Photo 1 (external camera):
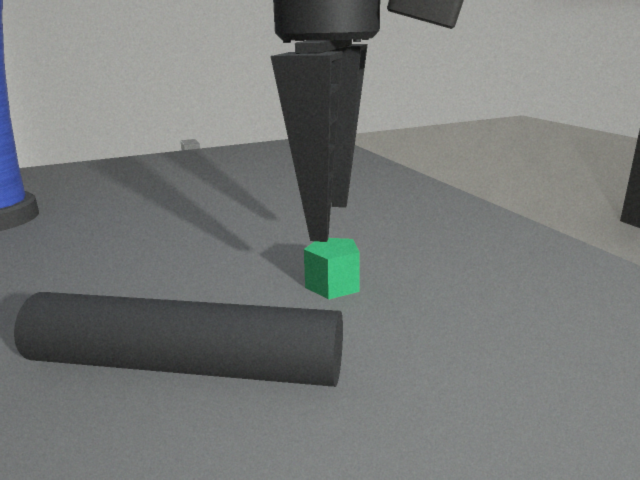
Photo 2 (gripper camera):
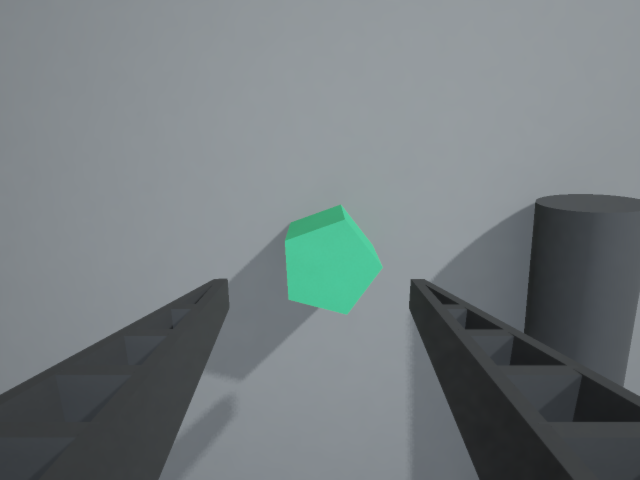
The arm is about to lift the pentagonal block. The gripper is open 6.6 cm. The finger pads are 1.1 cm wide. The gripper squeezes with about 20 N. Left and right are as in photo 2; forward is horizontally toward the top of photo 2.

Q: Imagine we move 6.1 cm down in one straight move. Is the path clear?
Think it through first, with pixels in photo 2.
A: Path of the gripper's tip: (319, 293) to (319, 245)
Height above the table: 5.0 cm to -1.1 cm
After 5.1 cm, a finger hits the table at (242, 262).
Answer: No

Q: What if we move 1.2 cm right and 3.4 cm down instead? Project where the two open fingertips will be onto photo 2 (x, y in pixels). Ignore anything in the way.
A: (271, 262) and (419, 262)

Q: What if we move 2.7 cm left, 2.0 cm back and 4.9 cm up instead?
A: (86, 442) and (343, 442)

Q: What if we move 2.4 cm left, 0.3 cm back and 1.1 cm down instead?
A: (173, 288) and (341, 288)

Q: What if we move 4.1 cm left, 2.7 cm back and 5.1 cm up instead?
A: (31, 469) and (287, 469)

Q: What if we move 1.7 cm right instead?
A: (275, 293) and (456, 293)

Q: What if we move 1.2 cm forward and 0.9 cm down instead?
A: (231, 254) and (406, 254)

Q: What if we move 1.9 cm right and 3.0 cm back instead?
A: (283, 364) and (454, 364)

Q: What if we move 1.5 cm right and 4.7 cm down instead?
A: (281, 253) and (418, 253)
